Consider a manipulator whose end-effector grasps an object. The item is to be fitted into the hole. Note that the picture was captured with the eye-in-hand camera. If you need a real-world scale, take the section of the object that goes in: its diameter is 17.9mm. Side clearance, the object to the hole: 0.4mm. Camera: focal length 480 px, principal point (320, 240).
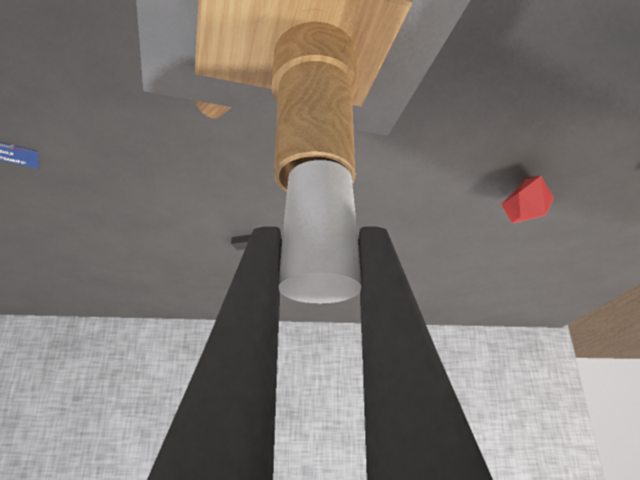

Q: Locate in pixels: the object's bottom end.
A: (320, 179)
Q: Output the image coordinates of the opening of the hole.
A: (314, 178)
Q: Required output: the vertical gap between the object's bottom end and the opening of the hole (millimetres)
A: 1.8
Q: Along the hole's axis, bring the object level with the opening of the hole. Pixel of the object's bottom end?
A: (320, 173)
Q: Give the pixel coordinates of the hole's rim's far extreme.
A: (314, 197)
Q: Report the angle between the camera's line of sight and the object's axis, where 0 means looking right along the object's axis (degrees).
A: 56
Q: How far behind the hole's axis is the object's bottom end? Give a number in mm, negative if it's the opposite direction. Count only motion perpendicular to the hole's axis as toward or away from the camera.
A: -2.0
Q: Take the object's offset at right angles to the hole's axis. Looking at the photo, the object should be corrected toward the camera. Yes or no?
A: No
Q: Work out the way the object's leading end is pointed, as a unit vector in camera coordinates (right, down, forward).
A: [0.00, -0.89, 0.46]
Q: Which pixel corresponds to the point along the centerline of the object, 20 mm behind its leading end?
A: (320, 249)
